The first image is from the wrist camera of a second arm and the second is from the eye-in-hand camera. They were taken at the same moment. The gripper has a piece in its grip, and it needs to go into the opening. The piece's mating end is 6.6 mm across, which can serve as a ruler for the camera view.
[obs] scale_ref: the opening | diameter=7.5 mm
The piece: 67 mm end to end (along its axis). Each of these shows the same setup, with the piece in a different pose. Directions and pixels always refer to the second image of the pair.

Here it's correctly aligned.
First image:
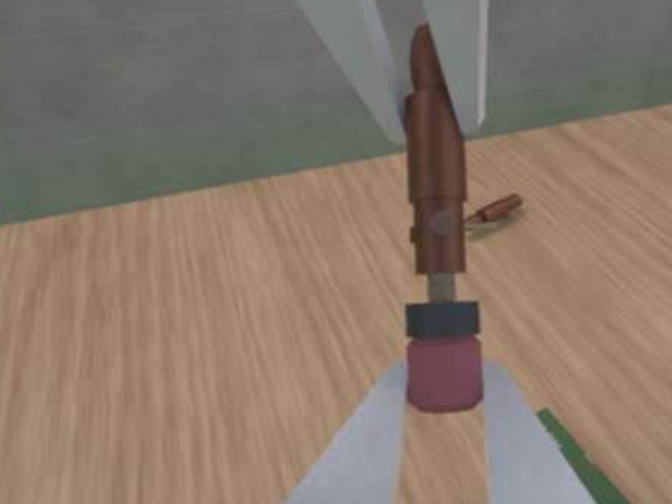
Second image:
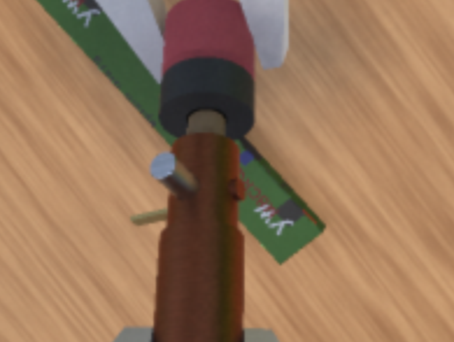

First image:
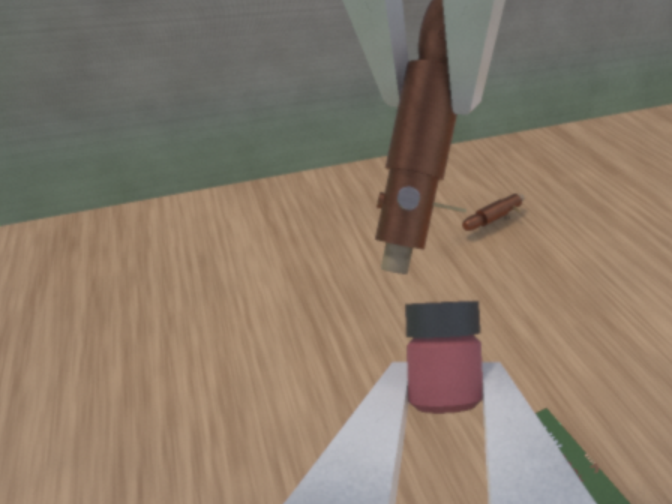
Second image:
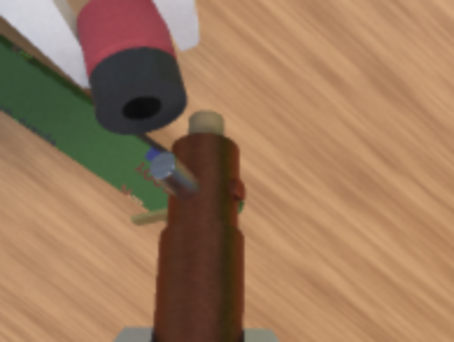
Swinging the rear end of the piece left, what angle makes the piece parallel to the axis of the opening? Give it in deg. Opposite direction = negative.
-15.0
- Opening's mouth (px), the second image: (142, 108)
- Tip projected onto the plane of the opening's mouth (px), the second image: (197, 86)
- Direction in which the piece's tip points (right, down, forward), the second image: [0.00, -0.84, 0.54]
